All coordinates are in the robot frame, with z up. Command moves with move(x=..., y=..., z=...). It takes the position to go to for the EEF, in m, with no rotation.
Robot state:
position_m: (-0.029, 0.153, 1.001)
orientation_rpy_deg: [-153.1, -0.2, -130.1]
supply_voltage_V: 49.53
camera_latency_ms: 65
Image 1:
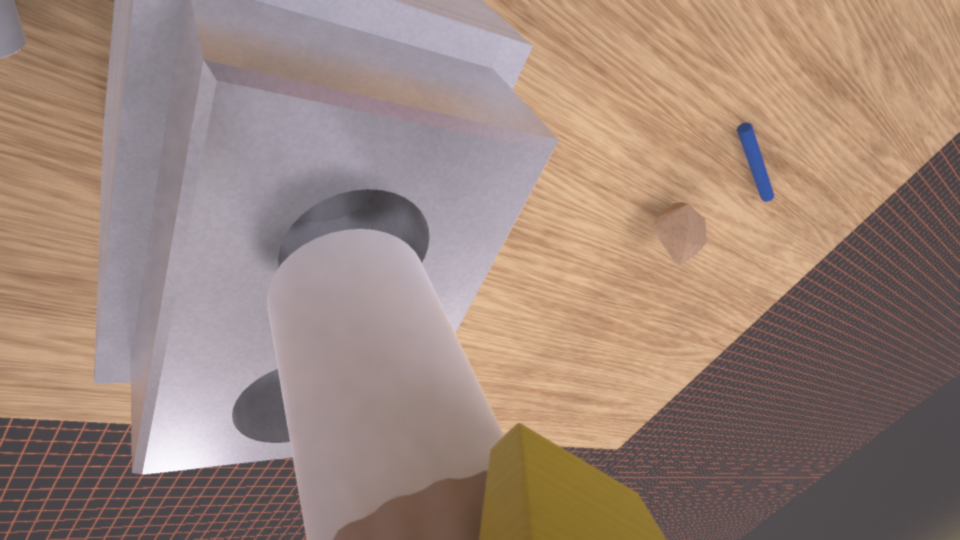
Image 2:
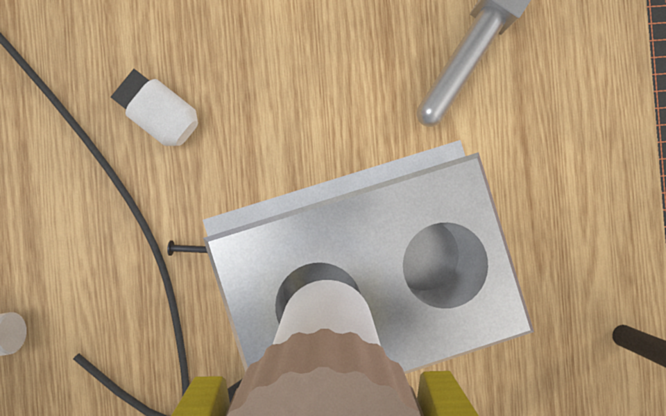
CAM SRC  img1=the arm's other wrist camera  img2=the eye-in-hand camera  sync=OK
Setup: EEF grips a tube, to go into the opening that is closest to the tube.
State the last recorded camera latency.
65 ms
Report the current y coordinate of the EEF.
0.153 m
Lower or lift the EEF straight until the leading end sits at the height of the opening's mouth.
move(x=-0.029, y=0.153, z=0.993)
